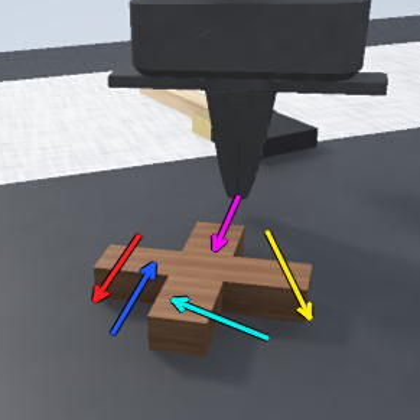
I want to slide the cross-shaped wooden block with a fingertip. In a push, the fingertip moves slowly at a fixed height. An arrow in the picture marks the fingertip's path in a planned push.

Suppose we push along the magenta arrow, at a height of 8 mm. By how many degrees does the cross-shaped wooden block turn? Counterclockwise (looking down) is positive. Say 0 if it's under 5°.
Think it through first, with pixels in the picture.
The push goes from [238, 197] to [214, 249].
In the picture, it goes mostly down.
The center of mass is at [201, 281].
The push's line passes through the center of mass.
Pushing down, through the center of mass, slides it with almost no turn.
Answer: 0
